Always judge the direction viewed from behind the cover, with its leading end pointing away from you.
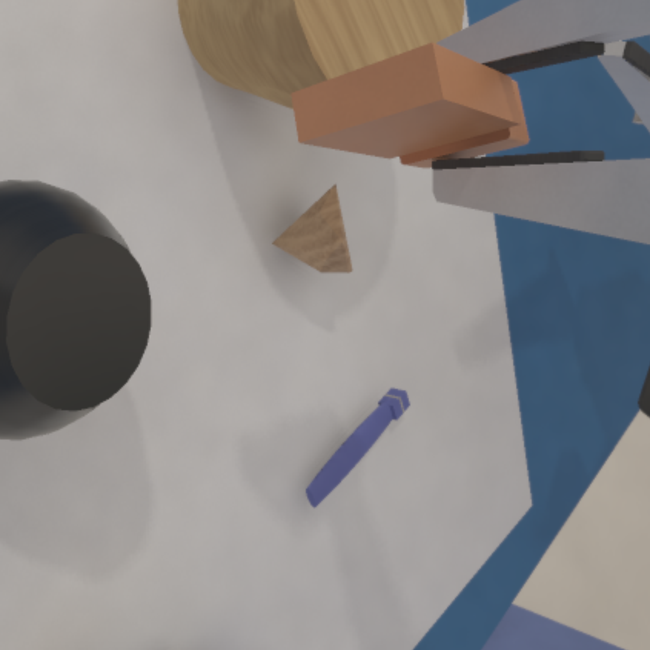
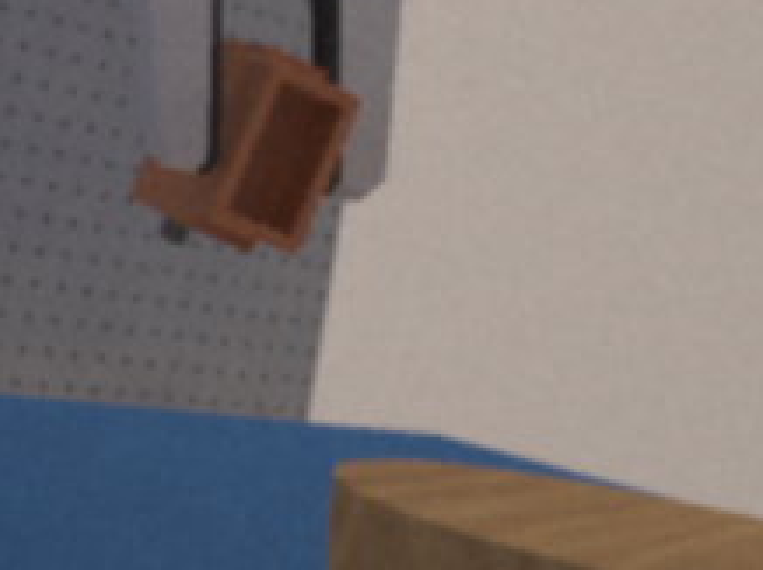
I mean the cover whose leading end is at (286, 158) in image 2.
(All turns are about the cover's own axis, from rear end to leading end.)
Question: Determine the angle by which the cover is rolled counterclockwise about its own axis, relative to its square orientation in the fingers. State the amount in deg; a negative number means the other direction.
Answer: +12
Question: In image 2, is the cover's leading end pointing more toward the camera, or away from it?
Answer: toward
